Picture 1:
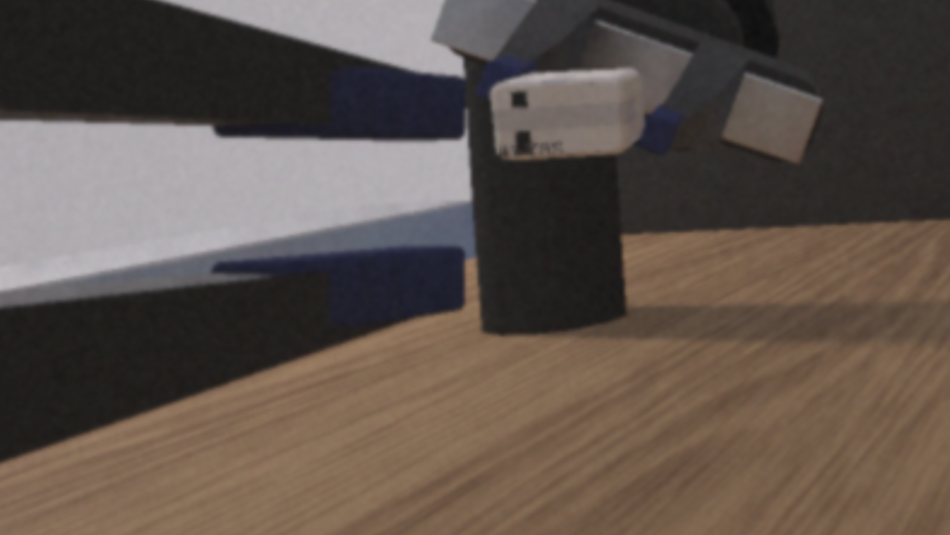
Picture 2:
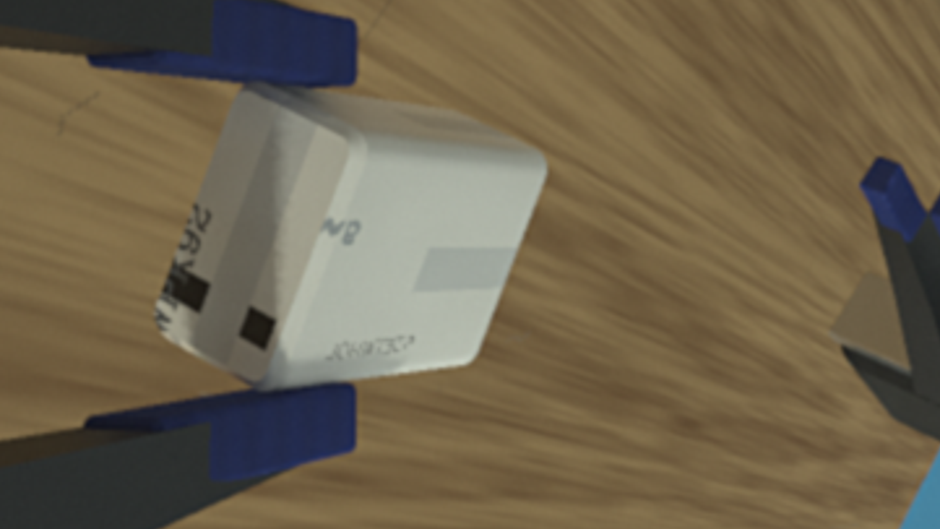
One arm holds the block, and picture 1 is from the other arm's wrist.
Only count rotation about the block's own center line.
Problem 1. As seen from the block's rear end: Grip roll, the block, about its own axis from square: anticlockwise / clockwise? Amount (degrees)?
23° clockwise
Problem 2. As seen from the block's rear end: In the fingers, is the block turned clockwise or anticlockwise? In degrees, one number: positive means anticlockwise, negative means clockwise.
-23
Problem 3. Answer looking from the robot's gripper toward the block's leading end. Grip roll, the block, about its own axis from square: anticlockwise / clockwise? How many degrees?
23° clockwise
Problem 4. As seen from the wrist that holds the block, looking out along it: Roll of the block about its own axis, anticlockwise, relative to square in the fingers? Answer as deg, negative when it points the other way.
-23
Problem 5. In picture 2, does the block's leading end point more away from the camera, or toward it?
away
